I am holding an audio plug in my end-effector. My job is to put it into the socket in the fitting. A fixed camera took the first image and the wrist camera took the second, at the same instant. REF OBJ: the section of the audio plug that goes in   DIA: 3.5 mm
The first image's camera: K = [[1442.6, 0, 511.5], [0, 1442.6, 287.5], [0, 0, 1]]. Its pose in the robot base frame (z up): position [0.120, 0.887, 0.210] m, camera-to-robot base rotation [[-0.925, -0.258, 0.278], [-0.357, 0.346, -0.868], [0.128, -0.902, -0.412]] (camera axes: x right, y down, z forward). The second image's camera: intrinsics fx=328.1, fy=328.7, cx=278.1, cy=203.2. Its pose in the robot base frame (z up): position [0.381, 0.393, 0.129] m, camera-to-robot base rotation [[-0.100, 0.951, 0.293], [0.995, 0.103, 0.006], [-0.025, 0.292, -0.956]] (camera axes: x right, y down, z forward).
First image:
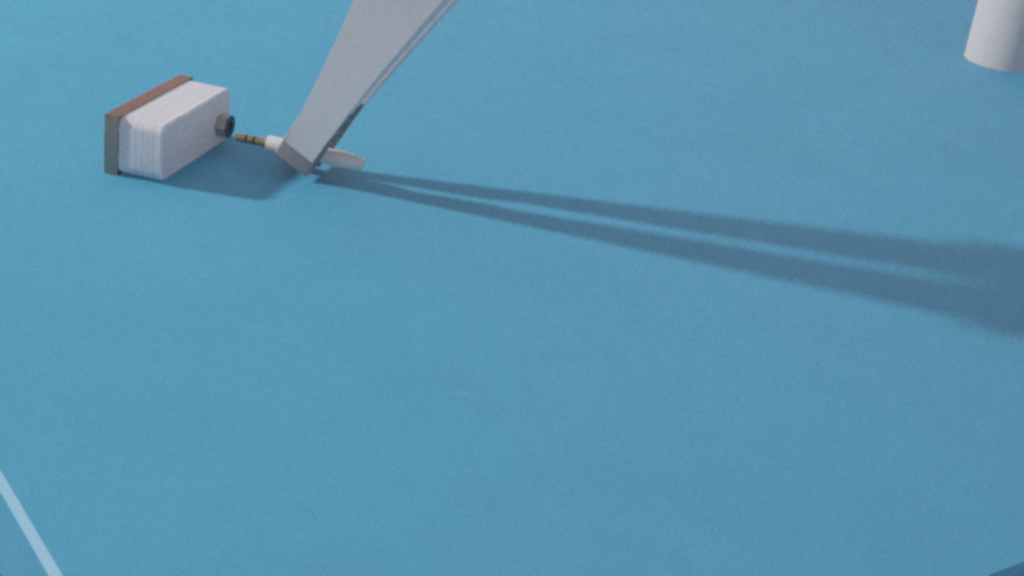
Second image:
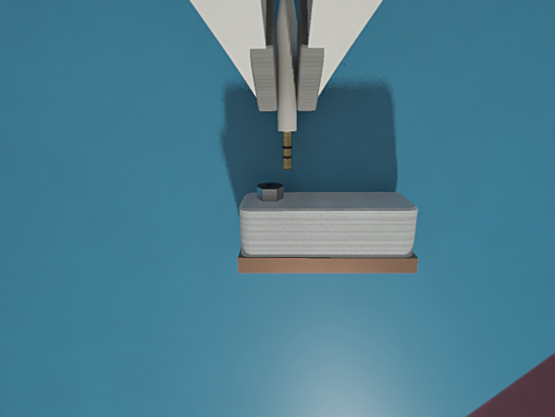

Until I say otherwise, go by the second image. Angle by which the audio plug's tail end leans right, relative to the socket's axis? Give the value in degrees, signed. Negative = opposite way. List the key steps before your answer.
Tip at (287, 169)
50 mm back along its center line: (286, 17)
If it were straight, that would be at (286, 17)
The difference has a component of 0.0 px right
At about 3.07 px/mm, that's 0.0 / 3.07 = 0.0 mm
Its tail end leans asin(0.0 / 50) = 0° that way
Final answer: 0
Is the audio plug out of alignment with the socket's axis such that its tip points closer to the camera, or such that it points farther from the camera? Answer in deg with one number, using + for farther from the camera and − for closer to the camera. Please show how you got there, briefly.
If it were straight, the audio plug would be seen about 79° from end-on
It's seen about 79° from end-on
Its tail end leans 79 - 79 = 0°
Final answer: 0
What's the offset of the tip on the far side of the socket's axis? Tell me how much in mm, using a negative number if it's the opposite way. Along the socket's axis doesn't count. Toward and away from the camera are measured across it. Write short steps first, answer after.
The second image: tip at (287, 169), socket at (270, 185)
The first image: tip at (236, 136), socket at (230, 126)
Let g be the gap along the axis, d the offset away from the second image's camera, and s the offset to the right in the second image
s ≈ 6.5 mm
In the second image it looks 5.8 mm out along the axis: 0.97 g + 0.24 d - 0.01 s = 5.8
In the first image it looks 3.5 mm across the axis (down is positive): 0.93 d + 0.38 s = 3.5
Solving: g = 5.8 mm, d = 1.1 mm
Final answer: +1.1
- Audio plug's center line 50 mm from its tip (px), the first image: (351, 161)
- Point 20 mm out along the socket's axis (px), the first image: (275, 136)
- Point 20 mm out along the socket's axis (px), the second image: (269, 130)
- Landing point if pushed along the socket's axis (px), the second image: (287, 184)
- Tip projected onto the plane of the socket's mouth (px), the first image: (223, 133)
